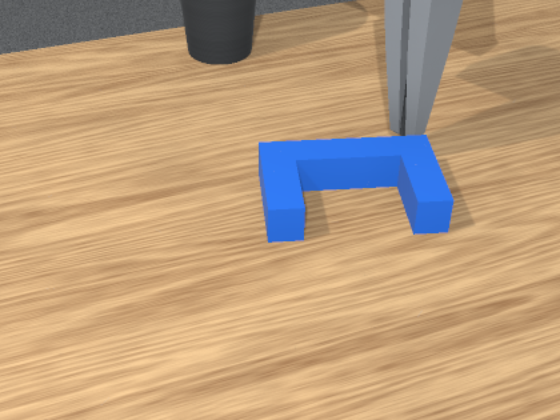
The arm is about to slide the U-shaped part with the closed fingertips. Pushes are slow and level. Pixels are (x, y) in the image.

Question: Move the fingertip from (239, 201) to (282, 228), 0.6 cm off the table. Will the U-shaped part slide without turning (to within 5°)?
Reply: No
